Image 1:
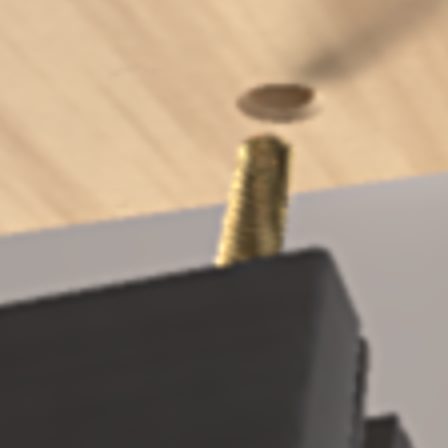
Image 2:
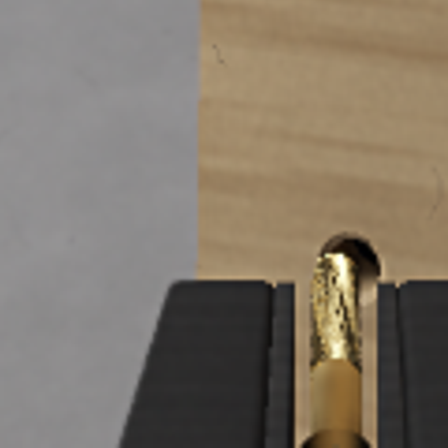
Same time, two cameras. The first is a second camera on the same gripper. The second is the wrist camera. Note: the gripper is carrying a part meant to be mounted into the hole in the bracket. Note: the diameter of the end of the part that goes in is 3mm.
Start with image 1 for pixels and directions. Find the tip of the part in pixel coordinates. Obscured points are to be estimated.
(267, 152)
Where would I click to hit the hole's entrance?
(281, 103)
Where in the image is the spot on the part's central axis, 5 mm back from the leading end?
(255, 223)
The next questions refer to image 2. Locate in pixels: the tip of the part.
(335, 275)
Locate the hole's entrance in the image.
(352, 269)
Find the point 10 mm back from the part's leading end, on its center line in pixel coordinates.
(335, 359)
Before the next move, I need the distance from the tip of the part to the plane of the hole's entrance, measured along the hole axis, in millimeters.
3
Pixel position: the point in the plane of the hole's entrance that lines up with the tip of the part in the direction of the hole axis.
(349, 258)
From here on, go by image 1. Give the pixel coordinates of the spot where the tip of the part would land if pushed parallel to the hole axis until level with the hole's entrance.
(269, 106)
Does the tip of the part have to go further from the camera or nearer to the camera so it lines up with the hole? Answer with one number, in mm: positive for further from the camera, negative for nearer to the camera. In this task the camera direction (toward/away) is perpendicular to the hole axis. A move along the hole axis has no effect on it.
0
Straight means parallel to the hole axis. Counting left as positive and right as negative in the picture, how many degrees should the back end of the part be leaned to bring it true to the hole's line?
-4°
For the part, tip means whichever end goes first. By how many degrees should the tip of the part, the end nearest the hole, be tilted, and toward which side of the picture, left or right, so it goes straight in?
4° to the left
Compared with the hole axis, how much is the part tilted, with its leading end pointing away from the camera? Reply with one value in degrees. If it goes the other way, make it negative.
19
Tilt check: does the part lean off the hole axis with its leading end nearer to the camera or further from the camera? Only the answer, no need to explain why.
Further
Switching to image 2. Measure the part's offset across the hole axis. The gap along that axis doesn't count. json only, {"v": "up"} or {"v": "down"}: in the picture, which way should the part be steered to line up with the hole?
{"v": "down"}
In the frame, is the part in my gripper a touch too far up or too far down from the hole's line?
up
